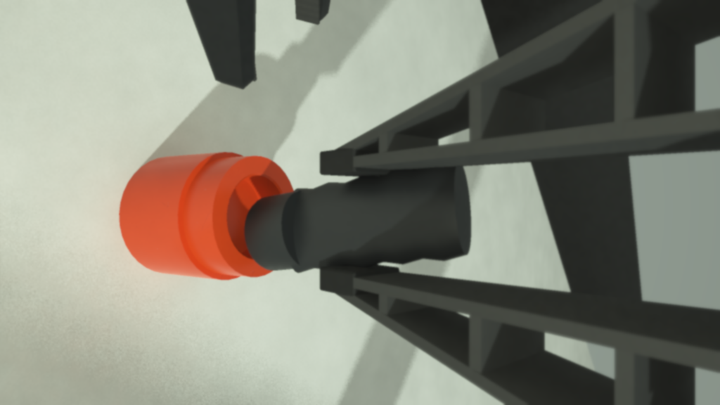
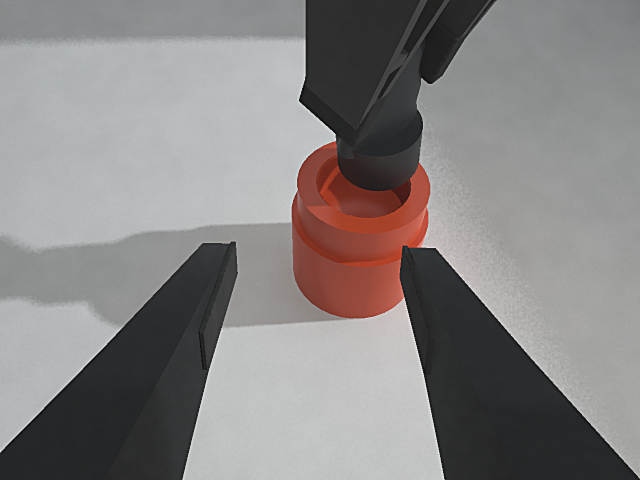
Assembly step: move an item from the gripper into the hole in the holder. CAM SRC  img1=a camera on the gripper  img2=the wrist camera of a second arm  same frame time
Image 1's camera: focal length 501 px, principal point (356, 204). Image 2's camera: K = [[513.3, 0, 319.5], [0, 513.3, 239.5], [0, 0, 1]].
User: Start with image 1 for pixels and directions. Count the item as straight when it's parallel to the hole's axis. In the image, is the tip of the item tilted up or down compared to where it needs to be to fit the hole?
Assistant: down
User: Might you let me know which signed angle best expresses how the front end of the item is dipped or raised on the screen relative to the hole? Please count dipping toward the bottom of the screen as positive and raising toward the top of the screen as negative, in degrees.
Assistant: +7.8°
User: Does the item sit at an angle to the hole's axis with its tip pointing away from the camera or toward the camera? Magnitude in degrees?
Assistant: 1.0° toward
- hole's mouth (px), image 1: (259, 216)
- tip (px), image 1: (269, 233)
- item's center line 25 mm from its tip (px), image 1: (331, 225)
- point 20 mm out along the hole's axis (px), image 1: (306, 217)
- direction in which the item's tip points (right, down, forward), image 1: [-0.85, 0.13, 0.51]
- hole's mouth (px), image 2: (363, 181)
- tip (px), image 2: (377, 161)
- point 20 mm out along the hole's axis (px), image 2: (370, 130)
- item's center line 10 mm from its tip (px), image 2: (378, 137)
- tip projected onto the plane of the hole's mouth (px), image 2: (376, 173)
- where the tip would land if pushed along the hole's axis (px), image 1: (258, 233)
